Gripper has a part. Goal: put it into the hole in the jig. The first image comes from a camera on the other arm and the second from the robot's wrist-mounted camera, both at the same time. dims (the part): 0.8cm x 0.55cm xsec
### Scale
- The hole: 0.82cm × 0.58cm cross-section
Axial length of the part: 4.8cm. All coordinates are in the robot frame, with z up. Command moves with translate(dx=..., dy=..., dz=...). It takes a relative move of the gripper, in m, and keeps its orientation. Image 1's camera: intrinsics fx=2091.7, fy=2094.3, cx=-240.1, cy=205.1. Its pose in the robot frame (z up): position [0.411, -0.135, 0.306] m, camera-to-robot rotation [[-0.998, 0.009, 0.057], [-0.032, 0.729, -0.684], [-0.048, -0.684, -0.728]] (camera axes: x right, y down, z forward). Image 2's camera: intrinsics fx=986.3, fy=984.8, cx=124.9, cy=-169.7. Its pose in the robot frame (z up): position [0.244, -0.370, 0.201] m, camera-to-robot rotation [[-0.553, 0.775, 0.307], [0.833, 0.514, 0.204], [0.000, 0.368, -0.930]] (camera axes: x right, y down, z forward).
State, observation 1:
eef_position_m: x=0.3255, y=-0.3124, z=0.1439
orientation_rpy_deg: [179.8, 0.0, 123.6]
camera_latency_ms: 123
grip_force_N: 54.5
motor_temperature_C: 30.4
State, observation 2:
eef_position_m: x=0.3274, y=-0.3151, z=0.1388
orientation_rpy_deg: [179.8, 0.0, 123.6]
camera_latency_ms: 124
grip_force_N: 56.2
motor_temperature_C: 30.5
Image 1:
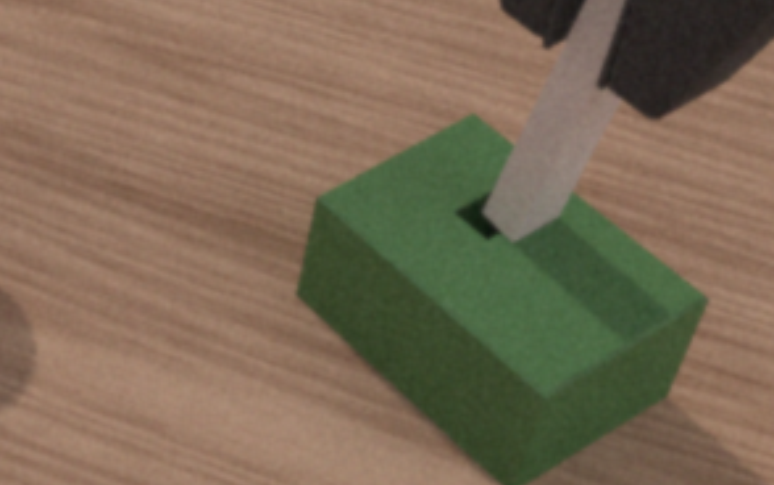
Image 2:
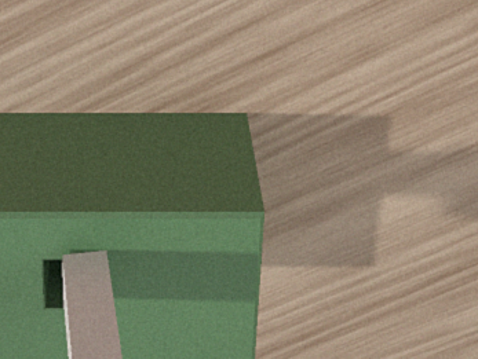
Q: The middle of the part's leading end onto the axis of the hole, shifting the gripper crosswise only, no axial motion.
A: translate(dx=0.0030, dy=-0.0009, dz=0.0000)

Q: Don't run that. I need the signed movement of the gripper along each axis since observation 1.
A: x=0.0019, y=-0.0027, z=-0.0051

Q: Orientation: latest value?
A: [179.8, 0.0, 123.6]
